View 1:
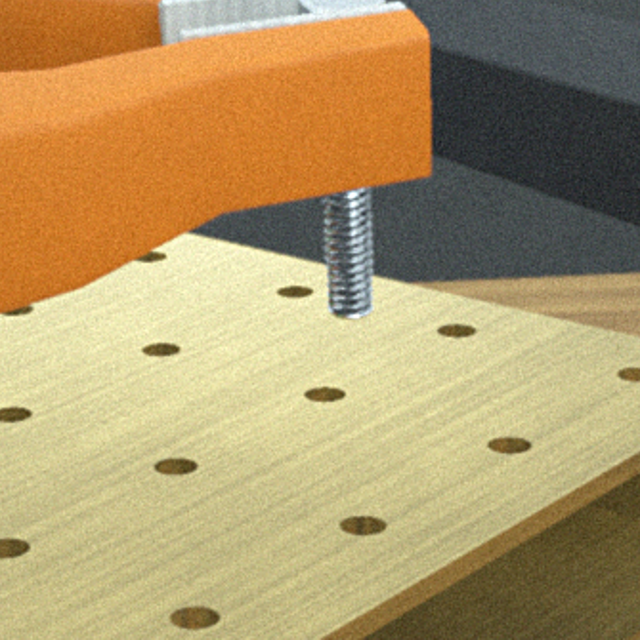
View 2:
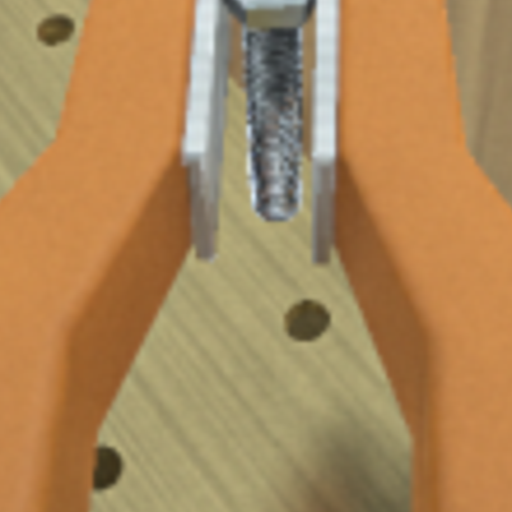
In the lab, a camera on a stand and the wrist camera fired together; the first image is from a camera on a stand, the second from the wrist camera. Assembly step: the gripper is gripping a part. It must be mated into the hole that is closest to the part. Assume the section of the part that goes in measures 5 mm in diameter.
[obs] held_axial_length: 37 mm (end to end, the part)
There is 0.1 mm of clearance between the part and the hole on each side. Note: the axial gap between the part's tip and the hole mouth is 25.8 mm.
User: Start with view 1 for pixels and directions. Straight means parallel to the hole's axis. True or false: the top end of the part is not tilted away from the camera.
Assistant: True
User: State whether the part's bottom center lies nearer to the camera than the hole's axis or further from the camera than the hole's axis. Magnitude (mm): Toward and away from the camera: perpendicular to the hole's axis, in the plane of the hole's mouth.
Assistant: 1.0 mm nearer
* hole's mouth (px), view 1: (362, 525)
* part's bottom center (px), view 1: (350, 310)
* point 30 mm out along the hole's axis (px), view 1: (356, 269)
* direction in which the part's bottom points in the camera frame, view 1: [0.08, 0.91, 0.41]
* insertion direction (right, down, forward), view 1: [0.06, 0.96, 0.26]
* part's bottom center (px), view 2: (276, 202)
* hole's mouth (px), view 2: (306, 321)
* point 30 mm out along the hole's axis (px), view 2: (261, 170)
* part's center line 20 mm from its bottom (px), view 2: (273, 85)
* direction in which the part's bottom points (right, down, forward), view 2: [-0.01, 0.57, 0.82]
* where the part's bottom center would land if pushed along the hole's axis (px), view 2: (313, 328)
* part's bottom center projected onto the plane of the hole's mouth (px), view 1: (355, 529)
